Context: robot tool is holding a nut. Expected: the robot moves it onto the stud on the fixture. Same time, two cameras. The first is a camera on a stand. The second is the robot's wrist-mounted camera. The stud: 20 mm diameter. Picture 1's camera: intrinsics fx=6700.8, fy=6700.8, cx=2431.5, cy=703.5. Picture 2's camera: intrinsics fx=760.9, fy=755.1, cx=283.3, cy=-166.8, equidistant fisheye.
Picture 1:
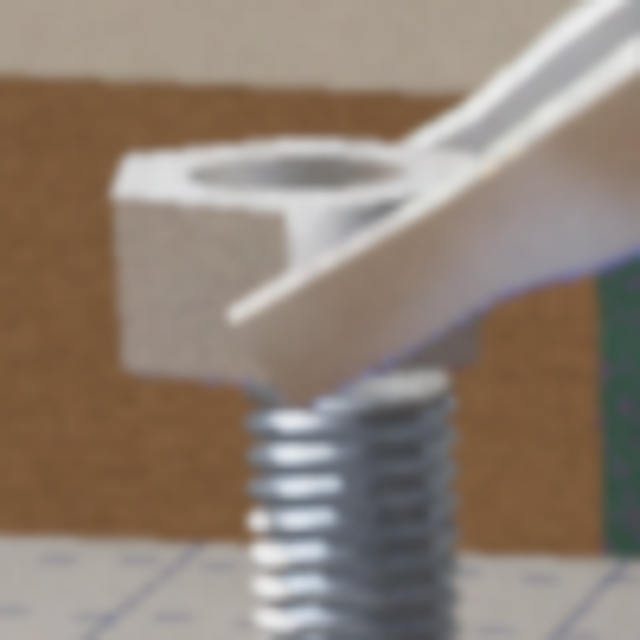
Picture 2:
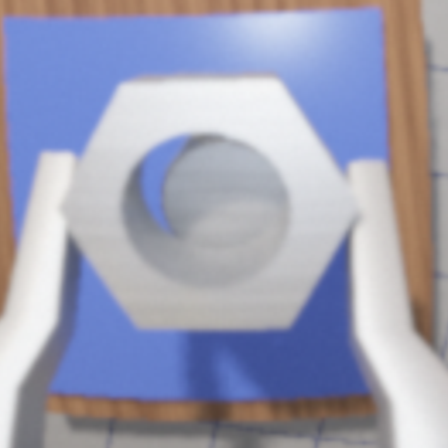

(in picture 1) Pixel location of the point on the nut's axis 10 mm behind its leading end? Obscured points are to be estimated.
(301, 245)

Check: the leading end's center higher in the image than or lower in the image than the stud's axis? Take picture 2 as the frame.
Higher

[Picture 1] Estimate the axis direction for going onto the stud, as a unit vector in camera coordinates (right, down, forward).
[-0.05, 0.96, 0.26]

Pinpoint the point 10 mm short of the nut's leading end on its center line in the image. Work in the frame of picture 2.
(209, 198)

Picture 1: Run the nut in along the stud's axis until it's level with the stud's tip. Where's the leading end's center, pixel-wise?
(307, 383)

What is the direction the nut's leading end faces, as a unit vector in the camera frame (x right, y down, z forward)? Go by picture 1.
[-0.03, 0.97, 0.26]

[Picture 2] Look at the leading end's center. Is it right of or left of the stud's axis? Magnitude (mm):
1 mm left

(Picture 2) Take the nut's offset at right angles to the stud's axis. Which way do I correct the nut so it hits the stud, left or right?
right

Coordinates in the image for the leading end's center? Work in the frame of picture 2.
(214, 182)

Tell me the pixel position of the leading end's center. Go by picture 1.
(306, 348)

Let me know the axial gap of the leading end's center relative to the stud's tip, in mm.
3

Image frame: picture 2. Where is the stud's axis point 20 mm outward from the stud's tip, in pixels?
(213, 241)

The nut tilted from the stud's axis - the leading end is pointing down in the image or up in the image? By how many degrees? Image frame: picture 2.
1° down

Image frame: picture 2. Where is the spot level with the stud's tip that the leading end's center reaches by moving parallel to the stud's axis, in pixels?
(216, 176)

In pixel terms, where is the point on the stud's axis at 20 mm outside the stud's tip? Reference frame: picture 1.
(342, 176)

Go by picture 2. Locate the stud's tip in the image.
(224, 201)

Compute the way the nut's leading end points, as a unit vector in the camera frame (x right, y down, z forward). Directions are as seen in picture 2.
[-0.02, 0.24, 0.97]

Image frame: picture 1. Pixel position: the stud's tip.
(349, 381)

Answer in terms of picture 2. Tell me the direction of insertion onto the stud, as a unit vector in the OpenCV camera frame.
[-0.01, 0.23, 0.97]

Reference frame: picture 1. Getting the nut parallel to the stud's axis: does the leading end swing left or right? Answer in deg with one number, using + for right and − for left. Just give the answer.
-1
